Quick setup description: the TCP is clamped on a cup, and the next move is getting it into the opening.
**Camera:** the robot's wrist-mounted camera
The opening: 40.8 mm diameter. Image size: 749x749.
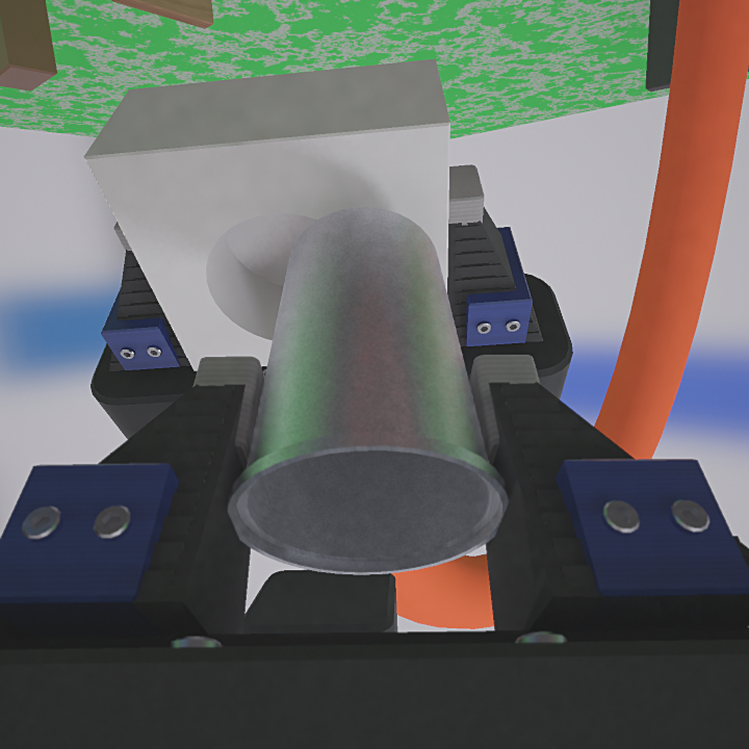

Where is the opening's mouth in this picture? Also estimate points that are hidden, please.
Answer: (291, 286)
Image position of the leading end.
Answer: (364, 273)
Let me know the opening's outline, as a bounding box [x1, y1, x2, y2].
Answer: [206, 213, 373, 343]
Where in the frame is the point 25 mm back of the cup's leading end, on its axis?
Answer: (365, 358)
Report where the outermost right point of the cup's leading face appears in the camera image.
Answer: (437, 279)
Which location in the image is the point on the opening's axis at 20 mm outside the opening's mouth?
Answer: (283, 344)
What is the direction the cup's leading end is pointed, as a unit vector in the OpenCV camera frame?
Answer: [-0.03, -0.76, 0.65]
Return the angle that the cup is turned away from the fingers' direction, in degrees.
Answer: 1°
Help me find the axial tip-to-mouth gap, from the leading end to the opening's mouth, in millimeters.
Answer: 10.5 mm
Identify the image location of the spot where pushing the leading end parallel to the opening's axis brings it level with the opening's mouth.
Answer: (364, 244)
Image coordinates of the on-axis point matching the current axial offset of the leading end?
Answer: (287, 315)
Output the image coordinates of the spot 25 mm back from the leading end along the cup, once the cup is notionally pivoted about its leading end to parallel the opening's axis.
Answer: (364, 358)
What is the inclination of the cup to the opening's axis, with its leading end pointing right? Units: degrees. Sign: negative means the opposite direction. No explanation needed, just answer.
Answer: -1
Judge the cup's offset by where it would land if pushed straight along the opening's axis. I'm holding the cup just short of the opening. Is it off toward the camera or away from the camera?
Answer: It's off toward the camera.
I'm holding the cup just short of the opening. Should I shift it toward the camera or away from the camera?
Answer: I should shift it away from the camera.
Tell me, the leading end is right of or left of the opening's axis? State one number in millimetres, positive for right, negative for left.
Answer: 16.5
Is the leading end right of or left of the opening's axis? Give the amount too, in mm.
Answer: right, 16.5 mm
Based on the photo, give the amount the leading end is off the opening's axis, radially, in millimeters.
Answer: 21.9 mm
